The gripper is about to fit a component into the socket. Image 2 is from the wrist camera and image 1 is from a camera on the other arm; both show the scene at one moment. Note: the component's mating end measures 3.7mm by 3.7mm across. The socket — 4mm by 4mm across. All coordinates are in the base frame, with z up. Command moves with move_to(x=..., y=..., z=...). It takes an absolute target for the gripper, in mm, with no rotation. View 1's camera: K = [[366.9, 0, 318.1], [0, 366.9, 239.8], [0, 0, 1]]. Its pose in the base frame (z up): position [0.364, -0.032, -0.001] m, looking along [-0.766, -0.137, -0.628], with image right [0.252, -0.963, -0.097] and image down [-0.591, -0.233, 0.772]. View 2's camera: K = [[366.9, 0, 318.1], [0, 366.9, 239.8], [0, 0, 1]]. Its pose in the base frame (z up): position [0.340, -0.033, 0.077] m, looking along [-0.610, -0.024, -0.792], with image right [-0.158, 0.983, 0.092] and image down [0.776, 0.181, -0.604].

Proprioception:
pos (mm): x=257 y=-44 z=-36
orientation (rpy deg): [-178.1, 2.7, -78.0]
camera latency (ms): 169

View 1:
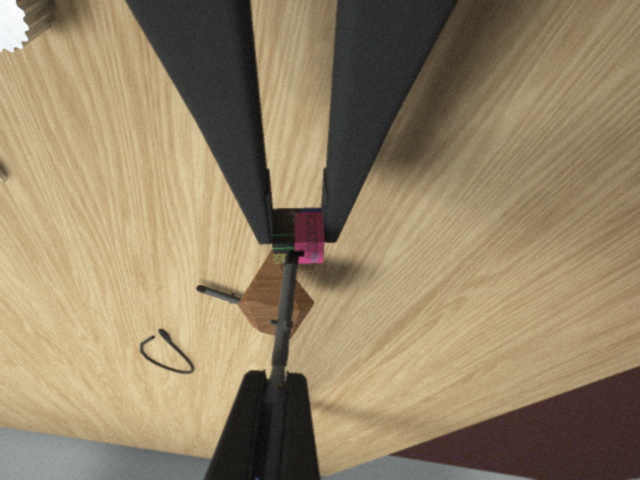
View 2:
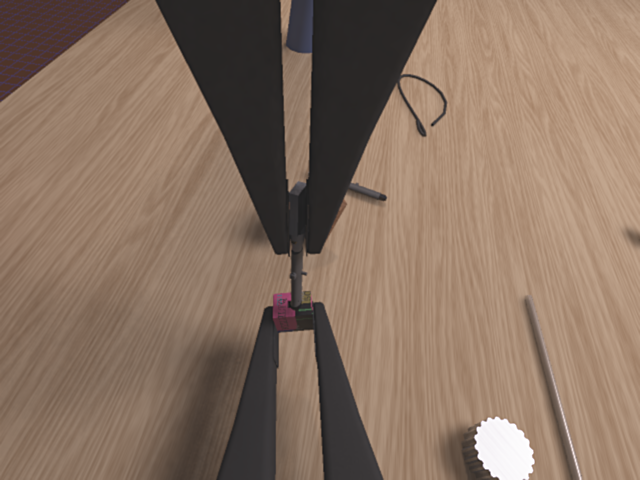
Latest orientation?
[-178.1, 2.7, -78.0]
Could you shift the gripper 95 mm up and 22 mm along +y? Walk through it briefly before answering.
Now at x=257 y=-44 z=-36
Move by x=0 y=22 z=95
x: 257 + 0 = 257
y: -44 + 22 = -22
z: -36 + 95 = 59
=> move_to(x=257, y=-22, z=59)
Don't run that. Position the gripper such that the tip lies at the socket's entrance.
move_to(x=254, y=-47, z=-38)
